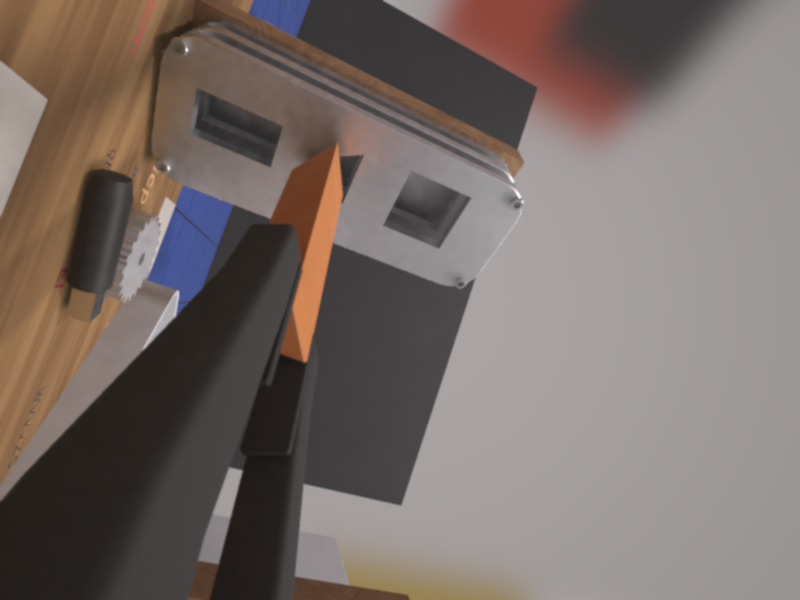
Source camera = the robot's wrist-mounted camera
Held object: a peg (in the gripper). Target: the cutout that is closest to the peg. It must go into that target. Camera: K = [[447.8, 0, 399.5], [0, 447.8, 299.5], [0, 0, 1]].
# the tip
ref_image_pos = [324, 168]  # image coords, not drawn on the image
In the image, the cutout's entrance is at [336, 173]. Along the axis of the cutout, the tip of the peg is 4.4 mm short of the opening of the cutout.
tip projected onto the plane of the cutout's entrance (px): [325, 164]
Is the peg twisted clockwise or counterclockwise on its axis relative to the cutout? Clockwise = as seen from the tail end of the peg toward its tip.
counterclockwise
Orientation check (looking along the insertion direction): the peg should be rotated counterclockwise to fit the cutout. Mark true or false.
False
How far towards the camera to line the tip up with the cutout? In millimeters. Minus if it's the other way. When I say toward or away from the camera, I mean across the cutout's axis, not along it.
-2
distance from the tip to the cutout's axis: 5 mm
